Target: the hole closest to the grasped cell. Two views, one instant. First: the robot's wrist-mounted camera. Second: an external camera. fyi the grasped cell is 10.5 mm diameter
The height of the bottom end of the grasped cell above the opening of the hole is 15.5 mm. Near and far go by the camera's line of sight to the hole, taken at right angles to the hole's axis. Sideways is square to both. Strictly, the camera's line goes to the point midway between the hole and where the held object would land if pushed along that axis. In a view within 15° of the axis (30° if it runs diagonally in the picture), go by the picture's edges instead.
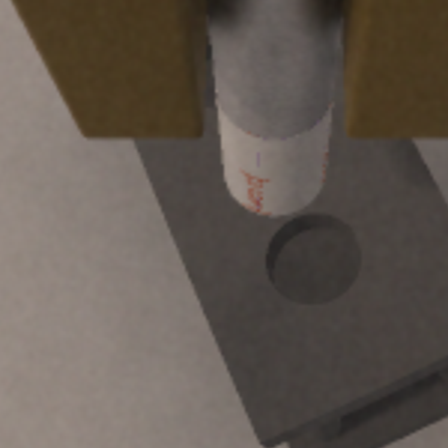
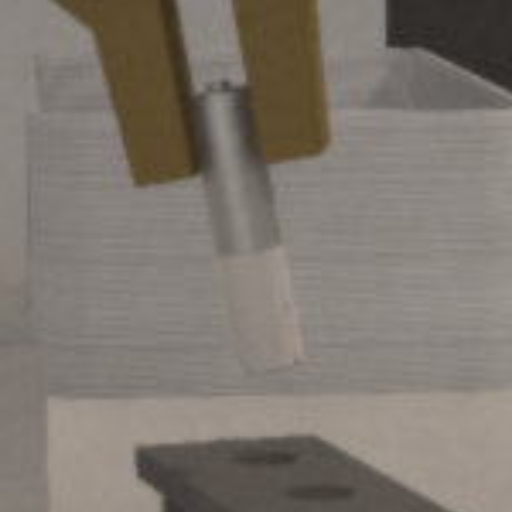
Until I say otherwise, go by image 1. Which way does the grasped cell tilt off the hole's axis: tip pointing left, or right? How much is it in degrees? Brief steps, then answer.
Tip at x=274, y=170
30 mm back along its center line: x=274, y=20
If it were straight, that would be at x=208, y=27
The difference has a component of 62.6 px right
At about 12.49 px/mm, that's 62.6 / 12.49 = 5.0 mm
Its rear end leans asin(5.0 / 30) = 10° that way, so its tip points left
Answer: 10 degrees left
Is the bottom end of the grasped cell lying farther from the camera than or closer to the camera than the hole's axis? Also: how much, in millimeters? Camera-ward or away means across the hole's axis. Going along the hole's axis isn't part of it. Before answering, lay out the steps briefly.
Image 1: tip at x=274, y=170, hole at x=313, y=258
Image 2: tip at x=271, y=367, hole at x=264, y=458
Let g be the gap along the axis, d the offset away from image 1's camera, and s the offset to the right in image 1
s ≈ 0.3 mm
In image 1 it looks 10.0 mm out along the axis: 0.34 g + 0.94 d = 10.0
In image 2 it looks 14.3 mm out along the axis: 0.98 g - 0.19 d - 0.06 s = 14.3
Solving: g = 15.6 mm, d = 5.0 mm
Answer: 5.0 mm farther
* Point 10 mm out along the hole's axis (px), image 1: x=299, y=229
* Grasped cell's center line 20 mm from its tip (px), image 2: x=247, y=242
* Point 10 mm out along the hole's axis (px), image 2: x=263, y=396
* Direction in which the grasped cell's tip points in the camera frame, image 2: [0.18, 0.97, 0.17]
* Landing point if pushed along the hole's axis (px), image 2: x=271, y=464
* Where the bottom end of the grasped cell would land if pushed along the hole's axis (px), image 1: x=298, y=221
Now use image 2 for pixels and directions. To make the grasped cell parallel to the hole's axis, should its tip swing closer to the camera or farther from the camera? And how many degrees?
0 degrees
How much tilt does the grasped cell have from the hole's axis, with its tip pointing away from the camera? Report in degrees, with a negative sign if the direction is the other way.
0
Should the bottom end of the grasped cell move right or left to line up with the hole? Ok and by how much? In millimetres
1.2 mm left
